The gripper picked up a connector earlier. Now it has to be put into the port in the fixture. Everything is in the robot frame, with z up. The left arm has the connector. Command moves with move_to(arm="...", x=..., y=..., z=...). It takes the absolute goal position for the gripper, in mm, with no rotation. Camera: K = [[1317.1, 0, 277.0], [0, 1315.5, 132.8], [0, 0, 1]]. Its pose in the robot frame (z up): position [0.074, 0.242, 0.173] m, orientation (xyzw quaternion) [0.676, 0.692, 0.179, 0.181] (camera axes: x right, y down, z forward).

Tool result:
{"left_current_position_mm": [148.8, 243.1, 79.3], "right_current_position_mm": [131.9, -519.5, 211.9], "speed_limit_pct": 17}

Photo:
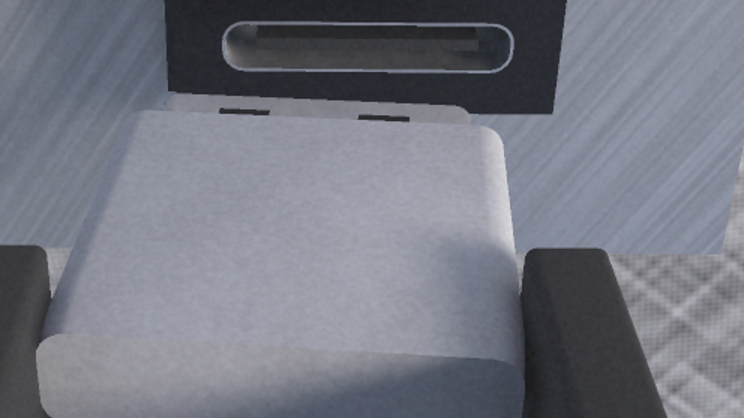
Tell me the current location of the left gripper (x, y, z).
[148.8, 243.1, 79.3]
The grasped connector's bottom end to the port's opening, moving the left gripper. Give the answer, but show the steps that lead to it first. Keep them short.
Now at [148.8, 243.1, 79.3]
Move by [-0.4, 6.8, -18.2]
x: 148.8 - 0.4 = 148.4
y: 243.1 + 6.8 = 249.9
z: 79.3 - 18.2 = 61.1
Final answer: move_to(arm="left", x=148.4, y=249.9, z=61.1)
